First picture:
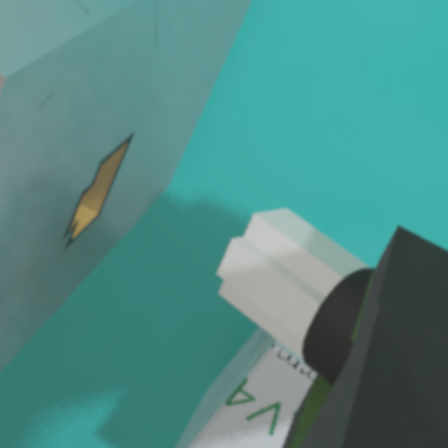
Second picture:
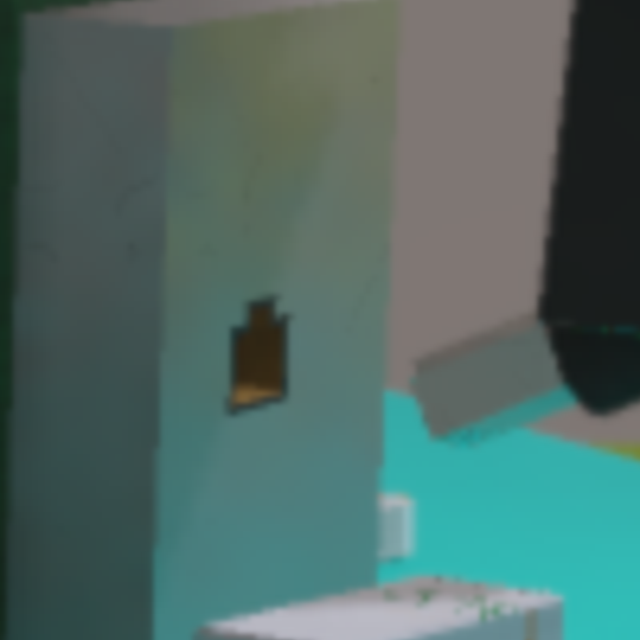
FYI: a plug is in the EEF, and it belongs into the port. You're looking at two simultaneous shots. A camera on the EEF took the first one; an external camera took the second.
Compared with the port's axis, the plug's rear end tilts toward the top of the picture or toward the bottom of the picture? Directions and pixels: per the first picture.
down

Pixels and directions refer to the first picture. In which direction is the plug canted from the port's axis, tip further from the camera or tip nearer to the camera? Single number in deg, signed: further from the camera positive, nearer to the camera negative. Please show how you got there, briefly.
If it were straight, the plug would be seen about 87° from end-on
It's seen about 62° from end-on
Its rear end leans 87 - 62 = 25° nearer to the camera, so its tip points further from the camera
Answer: 25

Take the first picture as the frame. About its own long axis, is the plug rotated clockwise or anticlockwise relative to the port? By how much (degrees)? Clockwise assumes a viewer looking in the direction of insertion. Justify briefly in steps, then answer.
Across its tip, its midline runs from (234, 287) to (269, 209)
Matched to the port, that would run from (240, 285) to (263, 211)
So it's rolled about 11° clockwise
Answer: 11 degrees clockwise

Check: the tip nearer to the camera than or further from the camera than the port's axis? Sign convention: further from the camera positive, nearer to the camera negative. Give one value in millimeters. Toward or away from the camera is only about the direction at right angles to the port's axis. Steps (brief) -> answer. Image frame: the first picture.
The first picture: tip at (251, 249), port at (99, 190)
The second picture: tip at (438, 413), port at (259, 364)
Let g be the gap along the axis, d the offset away from the first picture's camera, and s the offset downward in the first picture
s ≈ -1.9 mm
In the first picture it looks 19.9 mm out along the axis: 0.98 g + 0.21 d = 19.9
In the second picture it looks 3.1 mm across the axis (down is positive): 0.89 d - 0.46 s = 3.1
Solving: g = 19.8 mm, d = 2.5 mm
Answer: 2.5

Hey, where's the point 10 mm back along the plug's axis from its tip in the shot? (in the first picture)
(308, 291)

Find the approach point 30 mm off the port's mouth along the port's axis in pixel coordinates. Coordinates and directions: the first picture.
(316, 298)

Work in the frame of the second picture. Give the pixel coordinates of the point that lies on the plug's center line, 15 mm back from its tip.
(573, 358)

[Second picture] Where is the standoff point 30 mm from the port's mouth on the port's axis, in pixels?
(534, 392)

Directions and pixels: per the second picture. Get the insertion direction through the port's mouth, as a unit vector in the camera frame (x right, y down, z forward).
[-0.93, -0.11, 0.36]

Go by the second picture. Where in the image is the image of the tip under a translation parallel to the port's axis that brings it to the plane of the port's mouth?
(257, 395)

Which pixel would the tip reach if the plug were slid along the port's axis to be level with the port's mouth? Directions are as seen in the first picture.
(111, 178)

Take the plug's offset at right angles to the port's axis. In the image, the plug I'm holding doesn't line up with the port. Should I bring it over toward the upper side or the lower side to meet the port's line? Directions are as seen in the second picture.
upper

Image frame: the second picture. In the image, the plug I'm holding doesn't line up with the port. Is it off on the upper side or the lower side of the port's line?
lower

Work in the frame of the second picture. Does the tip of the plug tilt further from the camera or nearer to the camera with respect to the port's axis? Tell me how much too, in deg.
4 degrees nearer
